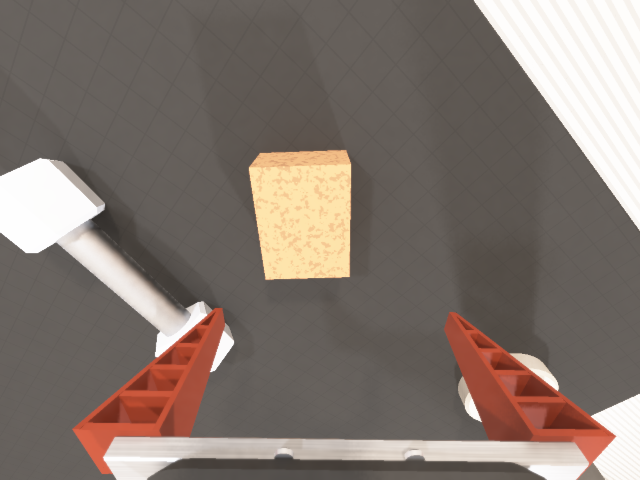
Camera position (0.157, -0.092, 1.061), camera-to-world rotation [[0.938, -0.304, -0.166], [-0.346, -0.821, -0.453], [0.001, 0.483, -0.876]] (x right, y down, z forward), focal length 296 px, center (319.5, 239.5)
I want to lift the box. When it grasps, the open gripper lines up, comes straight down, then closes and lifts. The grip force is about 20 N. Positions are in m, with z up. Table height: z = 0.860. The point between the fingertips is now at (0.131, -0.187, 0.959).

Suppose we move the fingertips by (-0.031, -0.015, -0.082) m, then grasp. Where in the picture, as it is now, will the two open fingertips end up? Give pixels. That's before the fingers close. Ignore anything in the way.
(228, 263) and (366, 266)

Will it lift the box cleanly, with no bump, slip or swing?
Yes.

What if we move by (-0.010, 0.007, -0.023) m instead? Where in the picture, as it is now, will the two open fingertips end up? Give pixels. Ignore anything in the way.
(212, 280) and (408, 284)

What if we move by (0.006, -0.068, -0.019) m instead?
(296, 369) and (461, 372)

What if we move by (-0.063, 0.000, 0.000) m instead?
(110, 350) and (318, 353)
